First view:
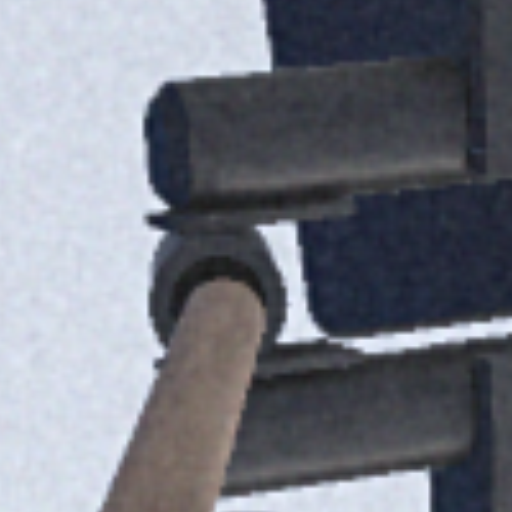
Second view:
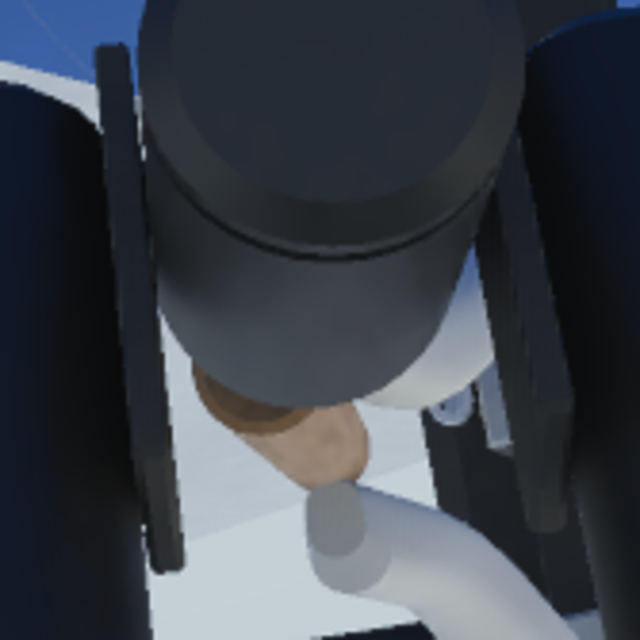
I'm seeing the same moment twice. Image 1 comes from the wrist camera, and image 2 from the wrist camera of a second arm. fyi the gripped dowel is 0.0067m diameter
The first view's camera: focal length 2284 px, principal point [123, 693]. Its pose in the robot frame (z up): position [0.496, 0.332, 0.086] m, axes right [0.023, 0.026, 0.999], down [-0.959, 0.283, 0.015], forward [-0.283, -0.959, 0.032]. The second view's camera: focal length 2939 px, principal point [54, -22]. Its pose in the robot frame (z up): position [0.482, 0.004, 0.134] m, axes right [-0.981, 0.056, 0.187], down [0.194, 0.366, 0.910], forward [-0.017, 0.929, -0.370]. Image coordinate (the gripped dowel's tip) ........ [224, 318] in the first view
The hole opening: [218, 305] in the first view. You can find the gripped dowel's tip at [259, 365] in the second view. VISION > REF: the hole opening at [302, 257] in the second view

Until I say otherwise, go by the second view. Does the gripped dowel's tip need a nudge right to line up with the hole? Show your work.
Tip at [259, 365], hole at [302, 257]
Gap along the axis ≈ 21.3 mm
Pushed straight in, it lands at [268, 264]
Its miss has a component of 34.6 px left
Scale that way ≈ 23.98 px/mm
Offset = 34.6 / 23.98 = 1.4 mm
Answer: Yes
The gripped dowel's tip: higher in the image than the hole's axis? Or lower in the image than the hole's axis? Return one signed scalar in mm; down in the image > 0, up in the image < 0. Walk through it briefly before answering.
Tip at [259, 365], hole at [302, 257]
Gap along the axis ≈ 21.3 mm
Pushed straight in, it lands at [268, 264]
Its miss has a component of 6.1 px down in the image
Scale that way ≈ 23.38 px/mm
Offset = 6.1 / 23.38 = 0.3 mm
Answer: +0.3
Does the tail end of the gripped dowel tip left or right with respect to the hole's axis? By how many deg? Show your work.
Tip at [259, 365]
50 mm back along its center line: [309, 429]
If it were straight, that would be at [245, 520]
The difference has a component of 66.7 px right
At about 15.44 px/mm, that's 66.7 / 15.44 = 4.3 mm
Its tail end leans asin(4.3 / 50) = 5° that way, so its tip points left
Answer: Right, 5 deg
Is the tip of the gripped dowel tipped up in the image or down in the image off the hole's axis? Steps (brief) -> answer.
Tip at [259, 365]
50 mm back along its center line: [309, 429]
If it were straight, that would be at [245, 520]
The difference has a component of 89.0 px up in the image
At about 15.42 px/mm, that's 89.0 / 15.42 = 5.8 mm
Its tail end leans asin(5.8 / 50) = 7° that way, so its tip points down in the image
Answer: Down
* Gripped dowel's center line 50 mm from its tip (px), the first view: [161, 502]
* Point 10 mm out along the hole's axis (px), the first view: [220, 318]
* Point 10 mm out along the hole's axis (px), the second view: [295, 309]
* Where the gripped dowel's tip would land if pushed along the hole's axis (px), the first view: [218, 289]
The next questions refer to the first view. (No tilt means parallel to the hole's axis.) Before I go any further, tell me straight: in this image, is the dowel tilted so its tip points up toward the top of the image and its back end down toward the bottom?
Yes
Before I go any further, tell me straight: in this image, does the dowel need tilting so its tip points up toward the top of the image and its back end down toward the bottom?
No
